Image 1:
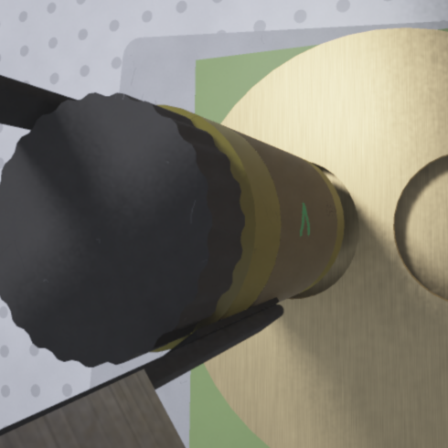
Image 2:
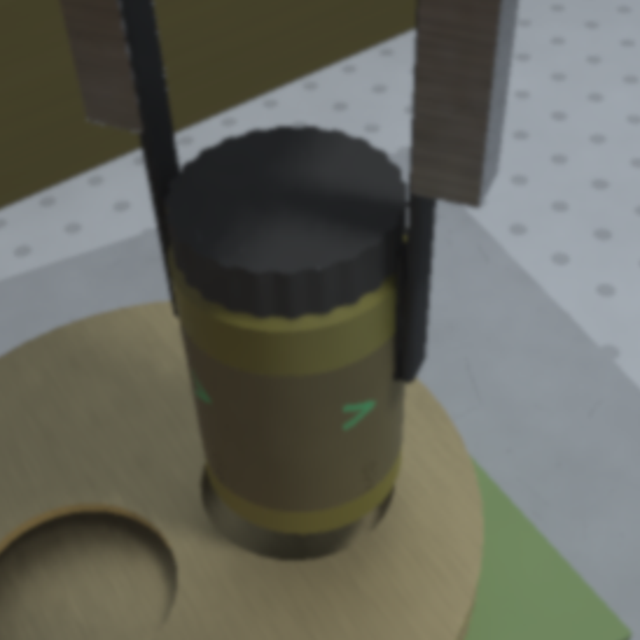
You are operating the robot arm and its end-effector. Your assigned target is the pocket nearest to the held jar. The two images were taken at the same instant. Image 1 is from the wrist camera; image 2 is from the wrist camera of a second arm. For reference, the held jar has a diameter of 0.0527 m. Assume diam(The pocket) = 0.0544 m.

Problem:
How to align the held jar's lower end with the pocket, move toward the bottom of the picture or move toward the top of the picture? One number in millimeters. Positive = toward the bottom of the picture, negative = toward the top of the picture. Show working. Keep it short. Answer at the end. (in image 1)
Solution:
Leading end at [276, 224], pocket at [291, 228]
Gap along the axis ≈ 10.1 mm
Pushed straight in, it lands at [286, 224]
Its miss has a component of 4.4 px toward the top of the picture
Scale that way ≈ 2.56 px/mm
Offset = 4.4 / 2.56 = 1.7 mm
So: 1.7
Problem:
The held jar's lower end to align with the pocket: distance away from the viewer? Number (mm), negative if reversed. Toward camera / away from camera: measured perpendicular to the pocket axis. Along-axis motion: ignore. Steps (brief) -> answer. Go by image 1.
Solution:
Image 1: leading end at [276, 224], pocket at [291, 228]
Image 2: leading end at [304, 457], pocket at [297, 478]
Let g be the gap along the axis, d the offset away from image 1's camera, and s the offset downward in image 1
s ≈ -1.7 mm
In image 1 it looks 5.2 mm out along the axis: 0.36 g + 0.93 d + 0.01 s = 5.2
In image 2 it looks 5.6 mm out along the axis: 0.61 g + 0.36 d + 0.7 s = 5.6
Solving: g = 10.1 mm, d = 1.7 mm
So: -1.7
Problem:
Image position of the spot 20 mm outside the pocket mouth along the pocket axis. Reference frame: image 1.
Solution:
[270, 229]
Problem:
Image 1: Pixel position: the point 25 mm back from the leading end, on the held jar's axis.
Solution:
[246, 224]
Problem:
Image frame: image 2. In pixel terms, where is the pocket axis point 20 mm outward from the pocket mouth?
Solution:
[293, 432]
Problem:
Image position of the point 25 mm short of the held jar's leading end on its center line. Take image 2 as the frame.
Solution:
[299, 396]
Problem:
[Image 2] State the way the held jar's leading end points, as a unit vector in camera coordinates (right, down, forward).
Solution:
[0.05, 0.65, 0.76]
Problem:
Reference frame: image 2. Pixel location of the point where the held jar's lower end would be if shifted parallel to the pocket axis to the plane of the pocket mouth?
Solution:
[305, 480]
